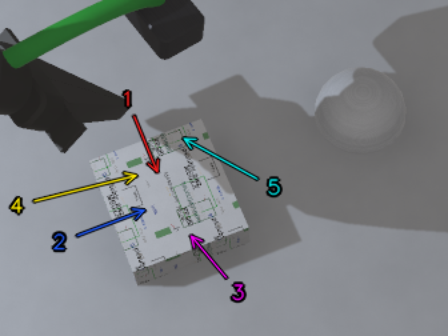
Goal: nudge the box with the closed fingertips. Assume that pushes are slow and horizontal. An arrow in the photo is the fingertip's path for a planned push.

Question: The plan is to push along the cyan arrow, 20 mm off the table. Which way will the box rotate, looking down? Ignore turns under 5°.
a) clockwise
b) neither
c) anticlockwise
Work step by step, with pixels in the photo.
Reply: The push goes from [257, 178] to [184, 138].
In the photo, it goes mostly left.
The center of mass is at [169, 201].
The push's line passes above the center of mass.
Pushing left, above the center of mass, turns it counterclockwise.
Answer: c
